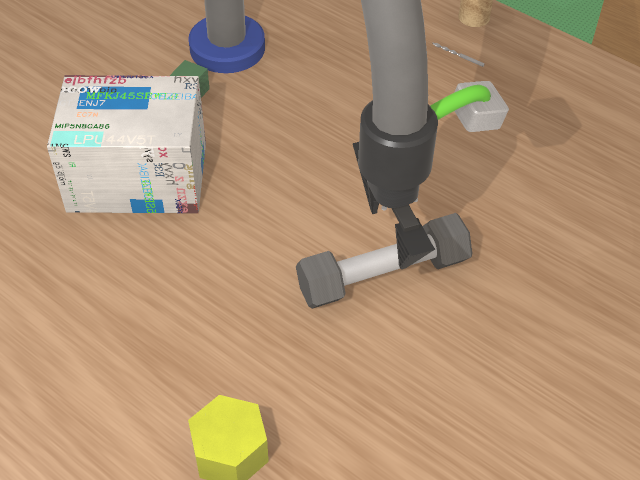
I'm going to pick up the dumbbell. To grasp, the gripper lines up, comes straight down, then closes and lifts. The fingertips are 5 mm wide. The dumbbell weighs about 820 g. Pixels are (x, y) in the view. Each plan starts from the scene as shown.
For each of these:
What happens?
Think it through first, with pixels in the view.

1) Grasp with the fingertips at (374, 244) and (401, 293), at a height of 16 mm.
Way in: clear.
The fingers overlap it by 19 mm from their tips.
Width at the pads: 23 mm
Once gripped, the pads press on it head-on.
Weight: about 820 g
Center of mass: (384, 260), 2 mm horizontally from the middle of where it's gripped
The pads can hold that.
Answer: It's held firmly, and lifts cleanly.

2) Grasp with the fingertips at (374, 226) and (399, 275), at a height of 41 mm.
Way in: clear.
Between the pads: nothing. They close 6 mm short of it.
Answer: The fingers miss it, and close on air.

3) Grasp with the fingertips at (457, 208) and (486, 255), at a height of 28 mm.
Way in: clear.
Between the pads: nothing. They close 7 mm to the side of it.
Answer: The fingers miss it, and close on air.

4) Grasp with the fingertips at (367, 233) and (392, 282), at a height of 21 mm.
Way in: clear.
The fingers overlap it by 14 mm from their tips.
Width at the pads: 23 mm
Once gripped, the pads press on it head-on.
Weight: about 820 g
Center of mass: (384, 260), 2 mm horizontally from the middle of where it's gripped
The pads can hold that.
Answer: It's held firmly, and lifts cleanly.
